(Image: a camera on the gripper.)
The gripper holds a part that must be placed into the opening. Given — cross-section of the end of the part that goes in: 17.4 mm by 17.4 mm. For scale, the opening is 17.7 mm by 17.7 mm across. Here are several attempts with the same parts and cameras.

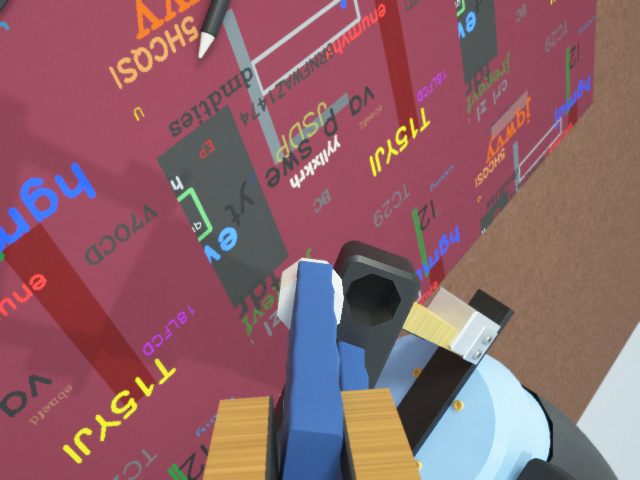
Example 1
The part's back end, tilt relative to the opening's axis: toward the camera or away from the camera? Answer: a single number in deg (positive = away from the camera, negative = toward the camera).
0

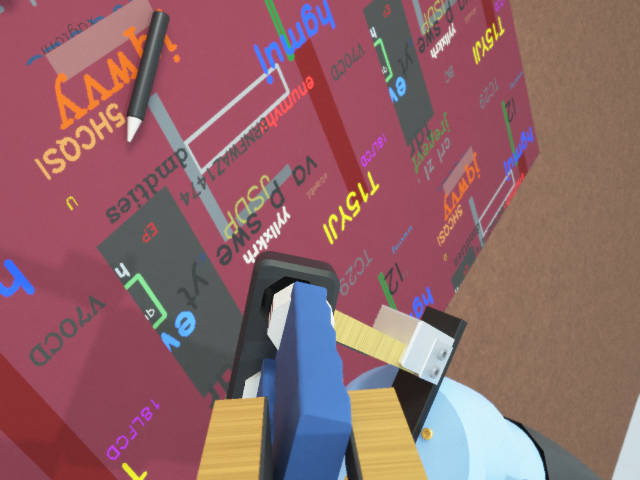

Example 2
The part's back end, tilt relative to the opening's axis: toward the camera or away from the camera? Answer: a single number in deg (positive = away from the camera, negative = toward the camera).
3

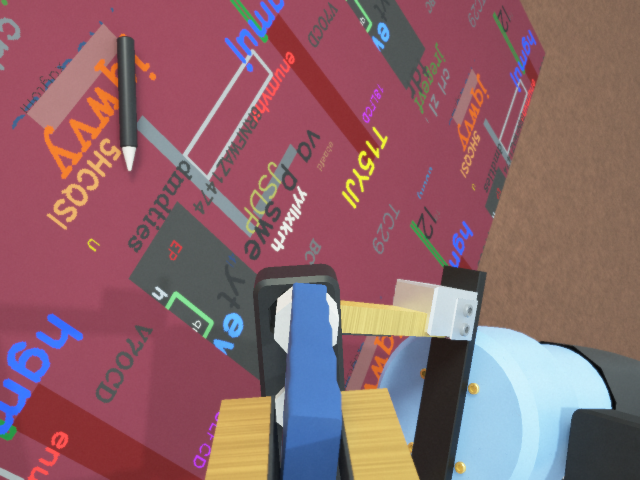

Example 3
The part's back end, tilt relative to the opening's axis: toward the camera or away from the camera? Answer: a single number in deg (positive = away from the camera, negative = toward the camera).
0

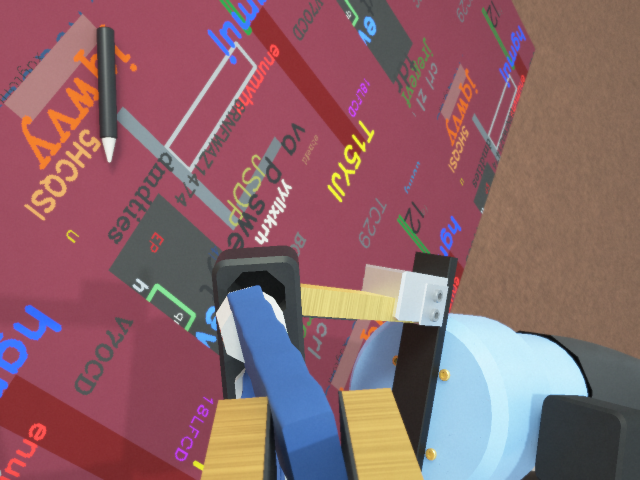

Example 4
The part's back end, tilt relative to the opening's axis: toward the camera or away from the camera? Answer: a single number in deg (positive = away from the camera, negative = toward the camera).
-3

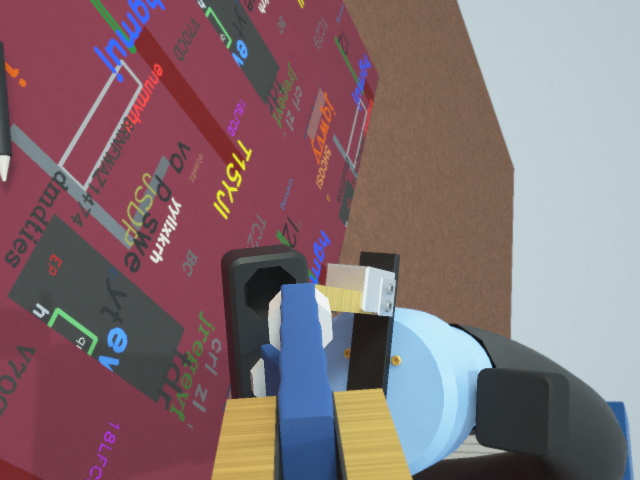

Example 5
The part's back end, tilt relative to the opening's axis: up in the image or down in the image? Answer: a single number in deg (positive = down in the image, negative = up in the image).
2

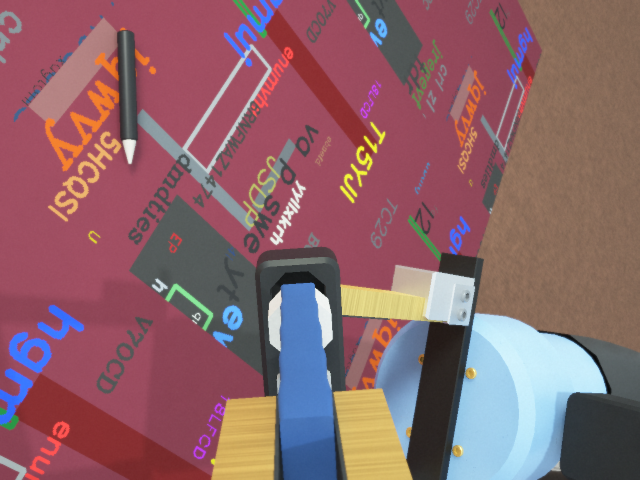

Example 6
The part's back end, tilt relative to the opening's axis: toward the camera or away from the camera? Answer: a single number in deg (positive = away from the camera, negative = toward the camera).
0

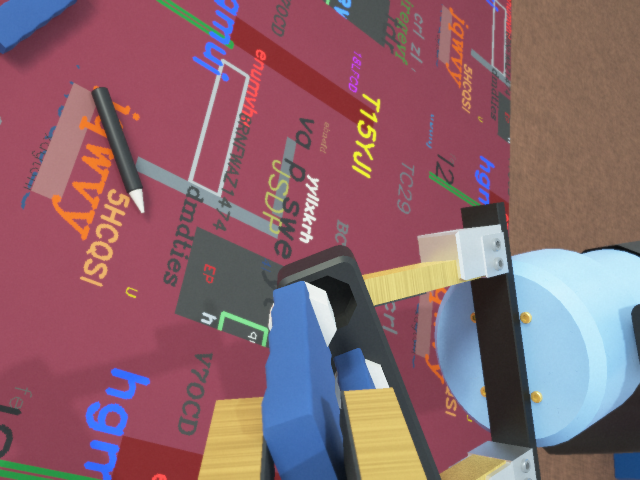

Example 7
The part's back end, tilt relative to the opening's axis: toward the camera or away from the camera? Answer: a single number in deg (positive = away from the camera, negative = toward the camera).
-1

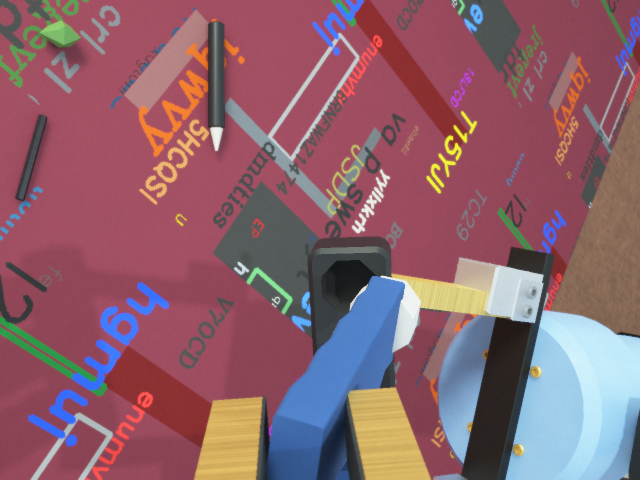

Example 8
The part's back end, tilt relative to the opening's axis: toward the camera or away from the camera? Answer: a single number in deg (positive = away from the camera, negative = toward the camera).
2
